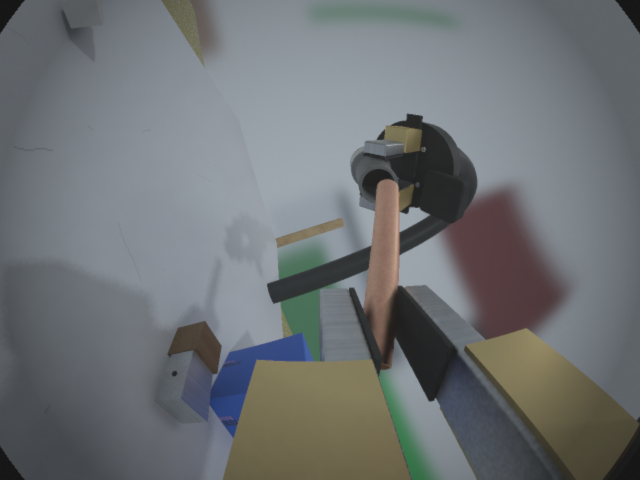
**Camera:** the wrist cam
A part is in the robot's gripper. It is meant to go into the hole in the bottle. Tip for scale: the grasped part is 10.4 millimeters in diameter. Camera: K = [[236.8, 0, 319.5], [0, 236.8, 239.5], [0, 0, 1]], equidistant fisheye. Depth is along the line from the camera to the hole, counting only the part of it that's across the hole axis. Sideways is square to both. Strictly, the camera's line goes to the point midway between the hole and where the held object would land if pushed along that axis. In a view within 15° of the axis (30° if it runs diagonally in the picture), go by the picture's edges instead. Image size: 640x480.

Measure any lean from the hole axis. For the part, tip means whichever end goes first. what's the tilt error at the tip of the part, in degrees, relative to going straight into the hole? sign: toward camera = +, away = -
+12°
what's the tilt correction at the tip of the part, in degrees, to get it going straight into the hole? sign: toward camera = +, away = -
-12°
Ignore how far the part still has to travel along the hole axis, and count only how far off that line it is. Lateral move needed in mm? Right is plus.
-3.5 mm
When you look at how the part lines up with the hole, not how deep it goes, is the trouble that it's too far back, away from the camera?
No
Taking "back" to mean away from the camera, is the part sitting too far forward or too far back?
too far forward
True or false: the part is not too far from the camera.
True
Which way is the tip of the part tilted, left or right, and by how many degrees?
Right, 17 degrees
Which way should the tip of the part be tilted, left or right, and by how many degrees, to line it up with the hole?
Left, 17 degrees
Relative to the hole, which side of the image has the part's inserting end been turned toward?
Right
